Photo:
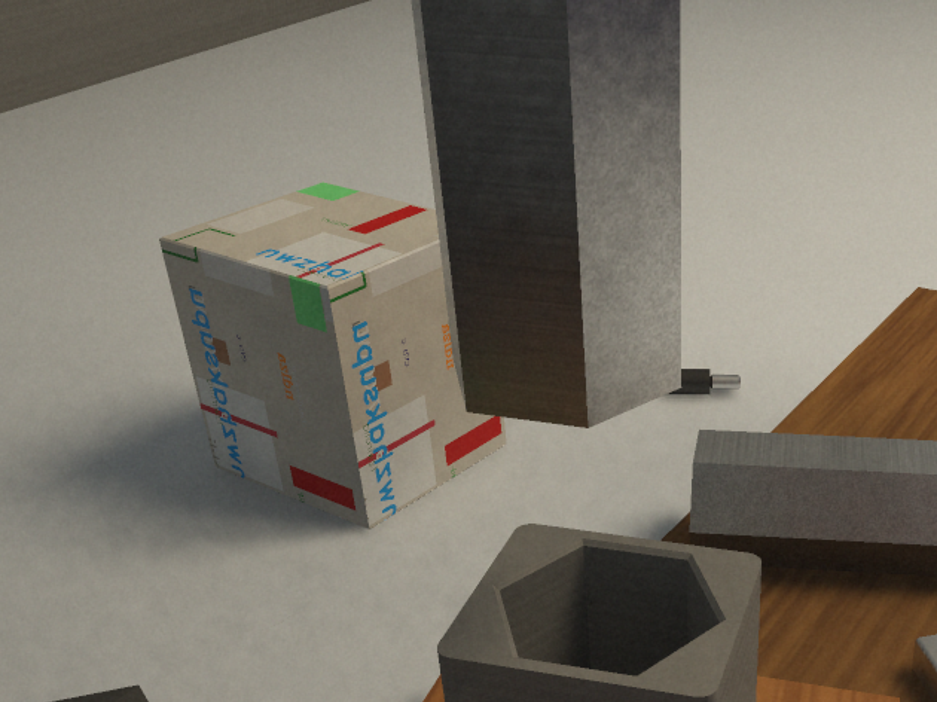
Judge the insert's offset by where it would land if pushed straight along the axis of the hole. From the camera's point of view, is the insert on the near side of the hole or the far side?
The far side.
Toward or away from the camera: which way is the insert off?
Away from the camera
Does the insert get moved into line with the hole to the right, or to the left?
right
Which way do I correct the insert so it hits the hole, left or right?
right
